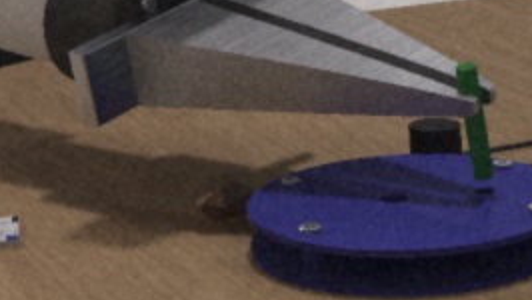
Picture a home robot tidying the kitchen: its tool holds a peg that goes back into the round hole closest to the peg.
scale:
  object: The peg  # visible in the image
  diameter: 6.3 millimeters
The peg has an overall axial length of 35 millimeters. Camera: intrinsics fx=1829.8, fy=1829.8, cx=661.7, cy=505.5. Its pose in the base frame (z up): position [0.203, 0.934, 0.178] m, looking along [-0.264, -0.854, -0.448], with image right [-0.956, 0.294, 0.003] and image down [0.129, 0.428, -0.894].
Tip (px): [483, 176]
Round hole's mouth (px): [484, 190]
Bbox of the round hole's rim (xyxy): [473, 187, 495, 194]
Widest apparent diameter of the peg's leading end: 21 px
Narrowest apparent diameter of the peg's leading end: 8 px
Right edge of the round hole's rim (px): [495, 190]
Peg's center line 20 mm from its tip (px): [473, 114]
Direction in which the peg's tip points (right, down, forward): [0.10, 0.82, 0.57]
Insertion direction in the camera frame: [0.00, 0.89, 0.45]
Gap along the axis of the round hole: 5 mm
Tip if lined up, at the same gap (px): [483, 176]
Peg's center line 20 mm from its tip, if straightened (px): [481, 111]
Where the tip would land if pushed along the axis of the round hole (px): [484, 190]
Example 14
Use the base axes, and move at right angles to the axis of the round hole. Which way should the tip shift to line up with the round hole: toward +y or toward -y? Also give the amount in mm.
0 mm
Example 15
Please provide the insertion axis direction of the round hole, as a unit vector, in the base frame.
[0.00, 0.00, -1.00]
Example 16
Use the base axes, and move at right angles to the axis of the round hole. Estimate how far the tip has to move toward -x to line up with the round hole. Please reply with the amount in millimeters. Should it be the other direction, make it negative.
0
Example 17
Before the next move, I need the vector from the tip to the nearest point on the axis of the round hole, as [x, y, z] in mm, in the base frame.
[0.0, 0.0, 0.0]
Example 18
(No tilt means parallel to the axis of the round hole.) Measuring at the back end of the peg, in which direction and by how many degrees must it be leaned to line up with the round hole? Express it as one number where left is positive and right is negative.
-6°
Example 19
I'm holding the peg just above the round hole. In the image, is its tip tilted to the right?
Yes
